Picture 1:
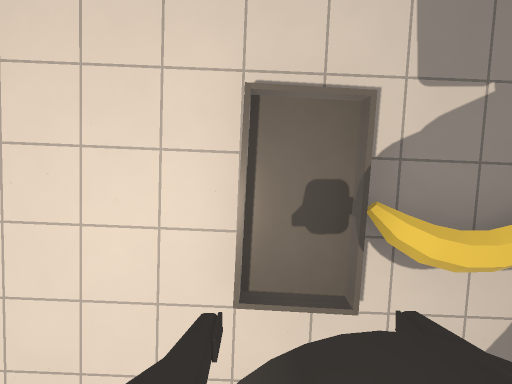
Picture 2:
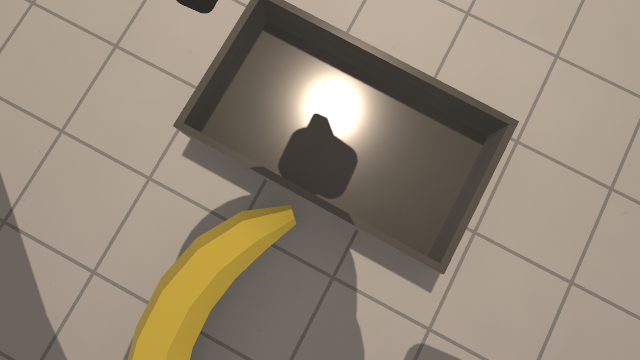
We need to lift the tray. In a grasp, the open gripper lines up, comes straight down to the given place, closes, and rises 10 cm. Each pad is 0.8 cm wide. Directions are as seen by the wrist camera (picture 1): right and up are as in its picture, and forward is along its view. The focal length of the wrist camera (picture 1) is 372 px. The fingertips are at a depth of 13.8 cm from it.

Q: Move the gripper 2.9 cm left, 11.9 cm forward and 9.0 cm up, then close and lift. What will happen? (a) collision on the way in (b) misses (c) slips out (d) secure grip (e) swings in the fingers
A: d

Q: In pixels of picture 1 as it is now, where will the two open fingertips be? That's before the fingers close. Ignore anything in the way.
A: (195, 132) and (288, 131)

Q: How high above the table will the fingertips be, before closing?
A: 2.1 cm

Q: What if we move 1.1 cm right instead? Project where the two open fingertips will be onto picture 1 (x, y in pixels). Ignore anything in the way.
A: (252, 322) and (425, 320)

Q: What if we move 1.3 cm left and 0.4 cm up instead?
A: (188, 310) and (361, 308)

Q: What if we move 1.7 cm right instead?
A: (267, 322) and (440, 320)

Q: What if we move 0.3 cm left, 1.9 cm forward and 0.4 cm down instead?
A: (218, 316) and (369, 314)

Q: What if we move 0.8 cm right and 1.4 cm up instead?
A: (243, 283) and (415, 281)

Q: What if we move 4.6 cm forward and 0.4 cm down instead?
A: (232, 297) and (361, 296)

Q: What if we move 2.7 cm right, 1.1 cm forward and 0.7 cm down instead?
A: (291, 329) and (451, 328)

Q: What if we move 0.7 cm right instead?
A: (241, 322) and (413, 320)
